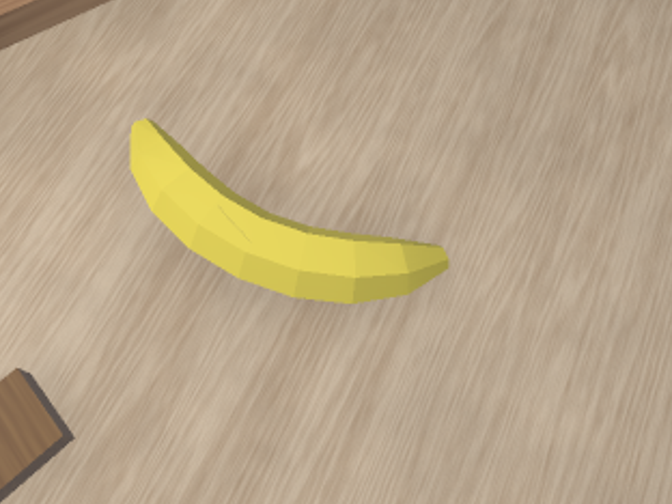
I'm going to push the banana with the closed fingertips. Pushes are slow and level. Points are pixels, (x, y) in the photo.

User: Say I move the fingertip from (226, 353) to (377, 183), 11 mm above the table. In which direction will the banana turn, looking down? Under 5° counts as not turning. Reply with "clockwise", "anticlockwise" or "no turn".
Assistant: anticlockwise
